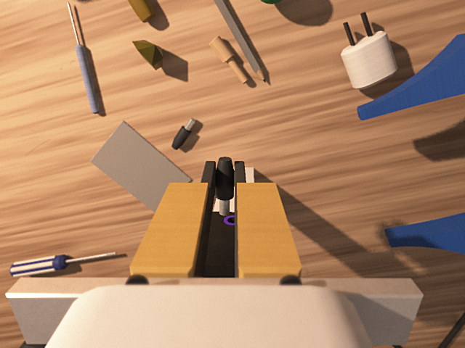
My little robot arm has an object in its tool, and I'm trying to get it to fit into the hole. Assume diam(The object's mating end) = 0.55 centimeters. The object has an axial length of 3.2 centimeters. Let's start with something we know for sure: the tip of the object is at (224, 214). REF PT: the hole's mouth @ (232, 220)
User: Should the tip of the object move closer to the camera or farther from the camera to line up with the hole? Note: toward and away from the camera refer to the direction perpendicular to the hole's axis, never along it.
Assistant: Farther

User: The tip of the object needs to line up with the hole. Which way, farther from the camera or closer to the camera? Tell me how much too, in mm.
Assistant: Farther, 5 mm

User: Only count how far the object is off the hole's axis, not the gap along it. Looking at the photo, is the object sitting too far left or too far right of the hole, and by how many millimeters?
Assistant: Too far left, 4 mm

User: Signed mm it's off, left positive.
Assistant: 4 mm
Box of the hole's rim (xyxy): [227, 217, 238, 223]
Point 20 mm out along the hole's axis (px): (232, 188)
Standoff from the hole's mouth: 7 mm
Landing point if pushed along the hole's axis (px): (224, 224)
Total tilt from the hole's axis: 1°
